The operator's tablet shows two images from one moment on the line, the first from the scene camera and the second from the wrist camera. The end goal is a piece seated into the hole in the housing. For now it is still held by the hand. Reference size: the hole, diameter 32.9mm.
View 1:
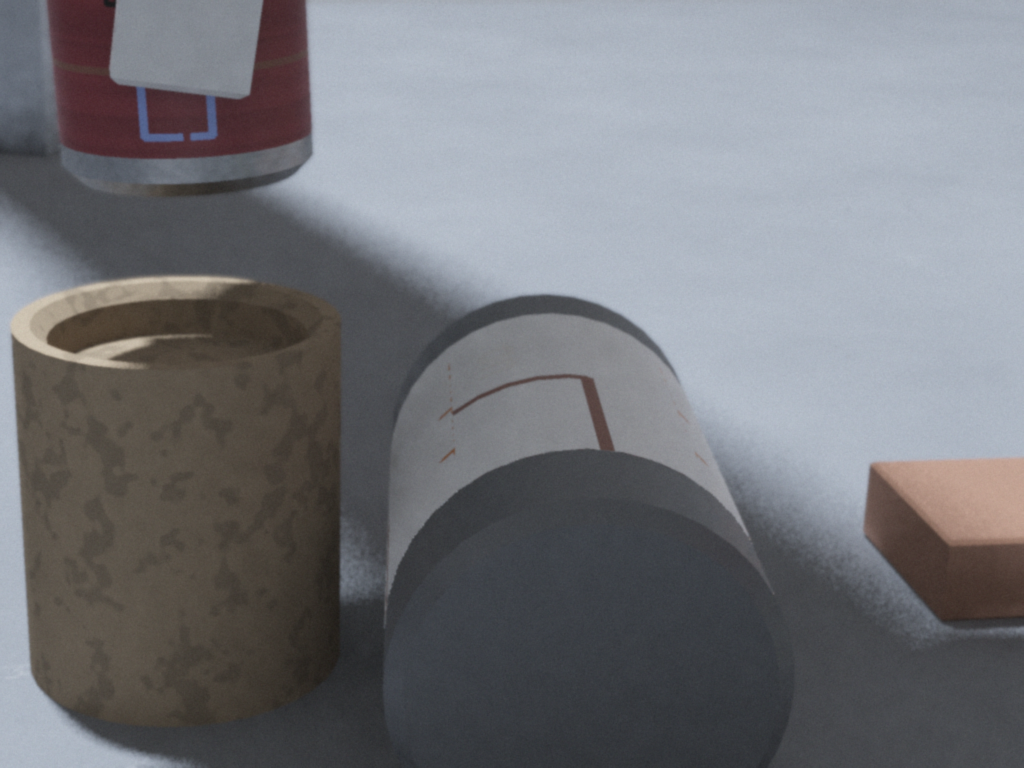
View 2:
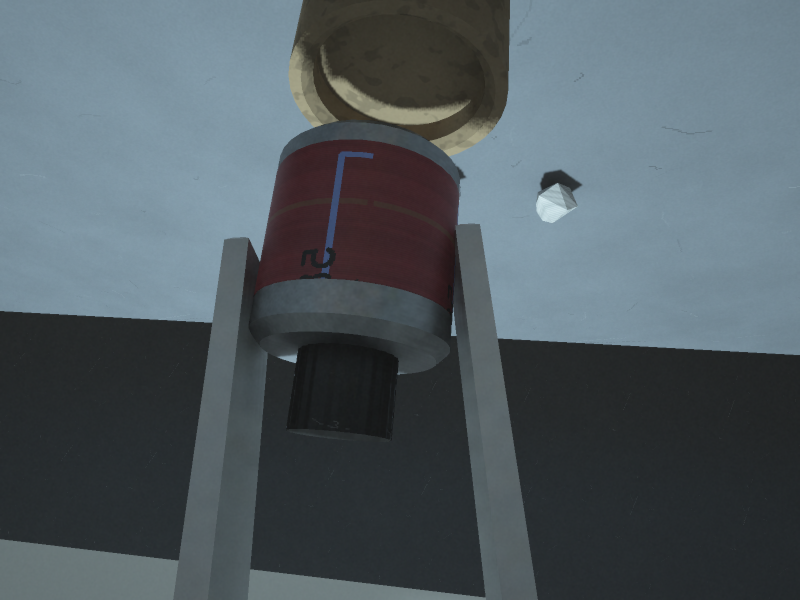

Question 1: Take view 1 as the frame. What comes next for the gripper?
Tilt the piece's back end 3 degrees right, pivoting on its leading end. Move the piece 2 mm left and 3 mm to the near side. Then guide it straight in.
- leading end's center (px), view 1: x=190, y=171
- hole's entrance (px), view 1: x=178, y=319
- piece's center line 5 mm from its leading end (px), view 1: x=187, y=132
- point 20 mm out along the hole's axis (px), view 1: x=174, y=164
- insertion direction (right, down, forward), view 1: [-0.03, 0.95, 0.32]
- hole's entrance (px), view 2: x=397, y=96
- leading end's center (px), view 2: x=371, y=169
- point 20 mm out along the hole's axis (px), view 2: x=387, y=184
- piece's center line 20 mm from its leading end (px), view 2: x=358, y=275
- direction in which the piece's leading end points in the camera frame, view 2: [0.09, -0.94, 0.33]
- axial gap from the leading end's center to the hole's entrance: 18 mm
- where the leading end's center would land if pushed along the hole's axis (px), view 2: x=382, y=87
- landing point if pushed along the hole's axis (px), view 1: x=193, y=312
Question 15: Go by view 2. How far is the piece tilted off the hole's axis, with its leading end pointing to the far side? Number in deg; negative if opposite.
-3
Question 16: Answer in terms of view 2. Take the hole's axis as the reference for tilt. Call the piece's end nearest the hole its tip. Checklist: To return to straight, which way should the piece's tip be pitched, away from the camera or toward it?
The tip should be pitched 3° away from the camera.
